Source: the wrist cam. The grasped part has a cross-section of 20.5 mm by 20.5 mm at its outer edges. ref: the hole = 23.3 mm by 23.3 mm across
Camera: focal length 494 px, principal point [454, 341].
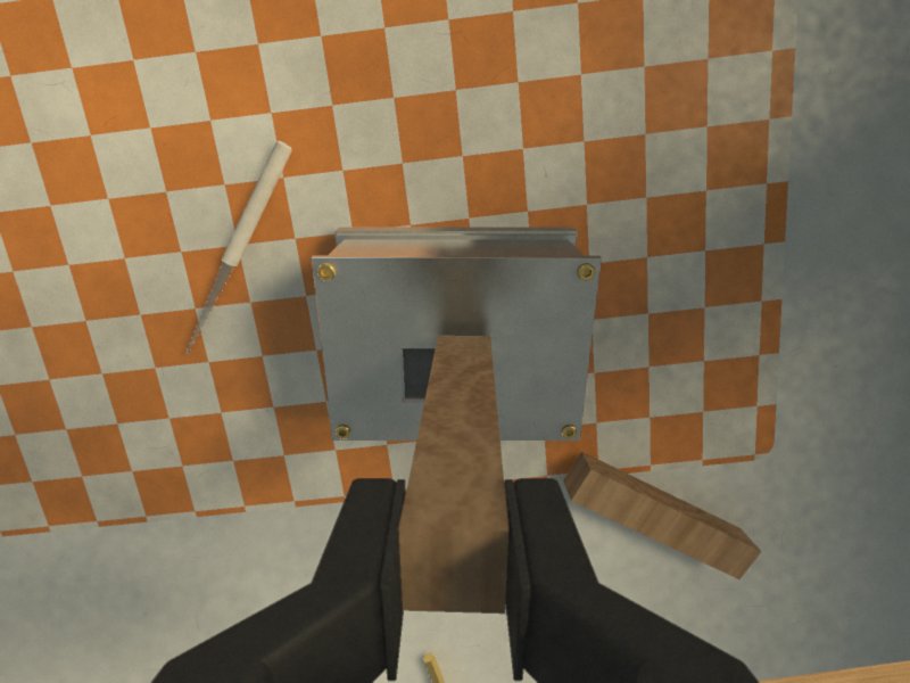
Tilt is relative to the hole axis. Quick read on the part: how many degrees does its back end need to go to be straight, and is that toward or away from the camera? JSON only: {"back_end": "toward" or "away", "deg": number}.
{"back_end": "away", "deg": 3}

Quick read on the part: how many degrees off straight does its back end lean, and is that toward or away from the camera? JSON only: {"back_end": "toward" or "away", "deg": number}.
{"back_end": "toward", "deg": 3}

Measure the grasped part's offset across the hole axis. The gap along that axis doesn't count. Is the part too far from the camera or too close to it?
Too close to the camera, by 11 mm.

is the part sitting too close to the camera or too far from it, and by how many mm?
too close to the camera, 11 mm

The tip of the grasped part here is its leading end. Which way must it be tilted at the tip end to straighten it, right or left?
left

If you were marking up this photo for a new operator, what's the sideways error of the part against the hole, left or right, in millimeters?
Right, 13 mm

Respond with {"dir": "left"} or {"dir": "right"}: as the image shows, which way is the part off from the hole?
{"dir": "right"}

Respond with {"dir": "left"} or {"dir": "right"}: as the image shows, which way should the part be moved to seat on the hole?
{"dir": "left"}
